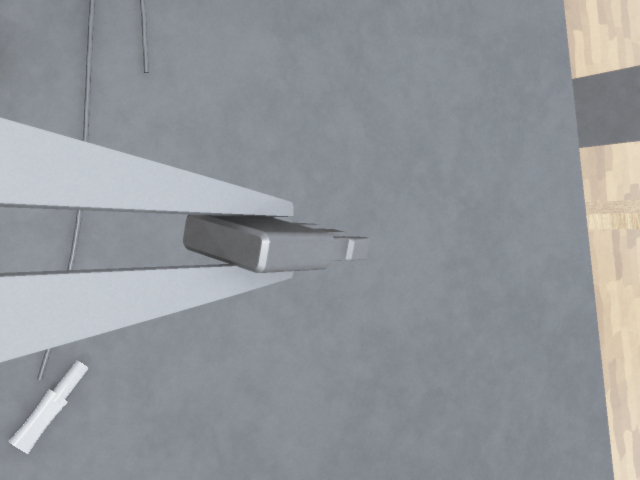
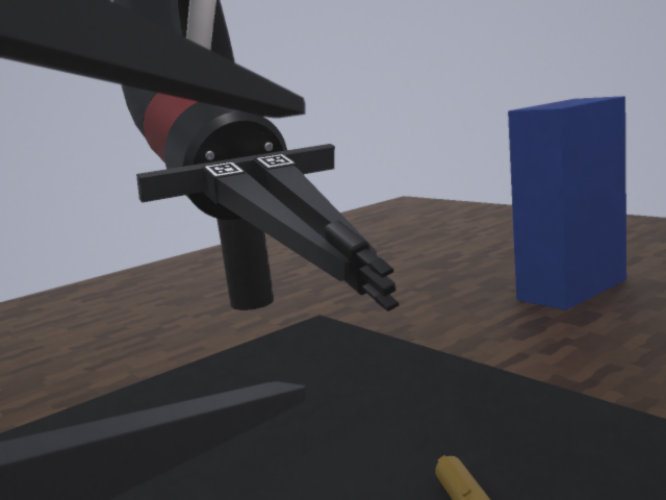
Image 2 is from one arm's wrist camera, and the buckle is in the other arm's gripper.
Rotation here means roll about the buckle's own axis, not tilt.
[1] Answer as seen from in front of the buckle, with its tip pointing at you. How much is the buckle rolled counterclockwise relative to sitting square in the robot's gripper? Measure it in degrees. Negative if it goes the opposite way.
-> 13
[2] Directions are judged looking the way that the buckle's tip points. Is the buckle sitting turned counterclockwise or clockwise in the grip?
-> clockwise
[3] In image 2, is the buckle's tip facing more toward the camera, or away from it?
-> toward
